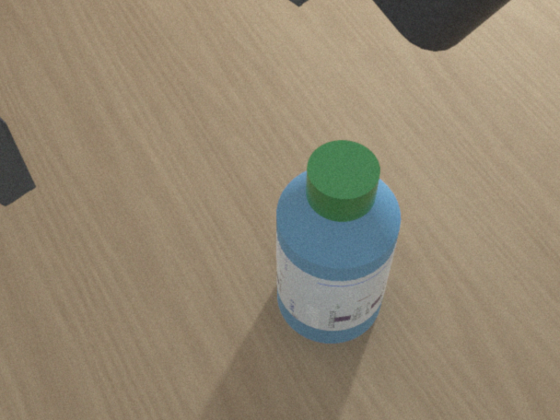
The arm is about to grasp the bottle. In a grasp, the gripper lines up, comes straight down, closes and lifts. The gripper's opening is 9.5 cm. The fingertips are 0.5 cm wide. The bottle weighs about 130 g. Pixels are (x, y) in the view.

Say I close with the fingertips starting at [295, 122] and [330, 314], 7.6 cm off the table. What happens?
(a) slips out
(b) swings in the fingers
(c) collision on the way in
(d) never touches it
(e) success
a
